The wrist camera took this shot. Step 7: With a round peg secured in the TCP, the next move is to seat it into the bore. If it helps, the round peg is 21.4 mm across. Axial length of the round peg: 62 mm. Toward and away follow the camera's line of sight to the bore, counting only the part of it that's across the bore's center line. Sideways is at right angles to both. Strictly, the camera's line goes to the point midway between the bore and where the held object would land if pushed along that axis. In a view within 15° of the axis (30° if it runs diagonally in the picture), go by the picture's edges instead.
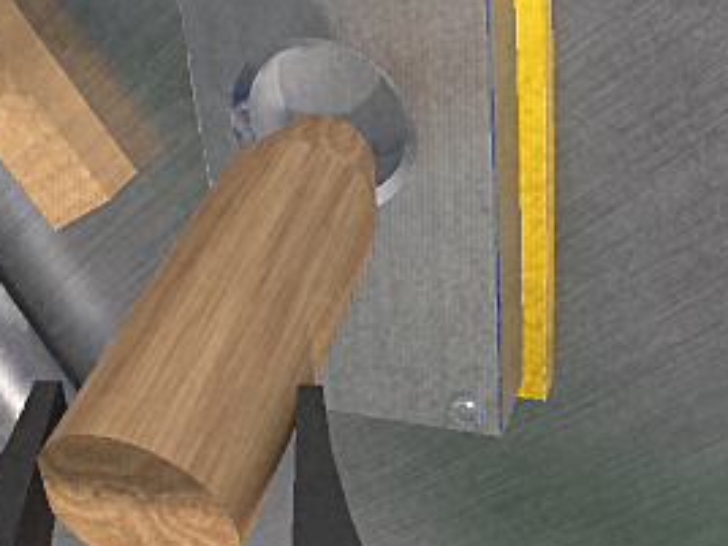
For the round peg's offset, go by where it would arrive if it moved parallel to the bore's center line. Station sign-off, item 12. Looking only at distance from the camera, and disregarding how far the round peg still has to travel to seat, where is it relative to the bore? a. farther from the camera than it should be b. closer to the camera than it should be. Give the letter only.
b

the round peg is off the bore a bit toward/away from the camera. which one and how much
toward, 2.1 mm

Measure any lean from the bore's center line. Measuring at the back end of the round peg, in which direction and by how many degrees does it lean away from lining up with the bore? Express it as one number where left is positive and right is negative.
-5°

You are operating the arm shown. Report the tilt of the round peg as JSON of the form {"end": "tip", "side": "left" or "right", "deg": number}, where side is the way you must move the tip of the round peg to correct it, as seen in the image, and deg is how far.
{"end": "tip", "side": "right", "deg": 5}

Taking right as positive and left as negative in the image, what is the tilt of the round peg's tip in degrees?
-5°

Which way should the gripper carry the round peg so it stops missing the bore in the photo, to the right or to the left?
It should carry it to the left.

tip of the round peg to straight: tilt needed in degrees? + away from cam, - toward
+2°

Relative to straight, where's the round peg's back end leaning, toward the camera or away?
It's leaning away from the camera.

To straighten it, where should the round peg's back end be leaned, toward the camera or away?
It should be leaned toward the camera.
